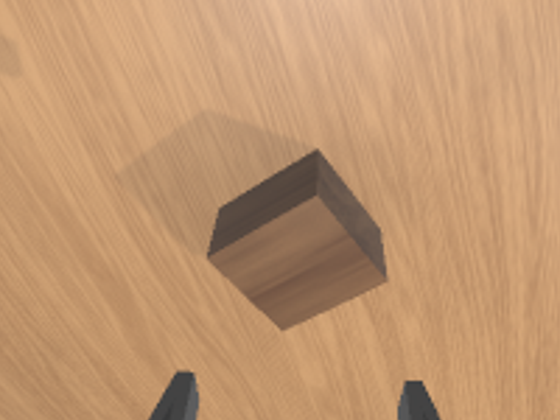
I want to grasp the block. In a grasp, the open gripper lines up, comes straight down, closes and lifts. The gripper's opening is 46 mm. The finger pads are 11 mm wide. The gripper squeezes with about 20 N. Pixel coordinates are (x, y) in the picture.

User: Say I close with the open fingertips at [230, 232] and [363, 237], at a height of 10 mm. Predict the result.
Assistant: A finger hits the block on the way in.
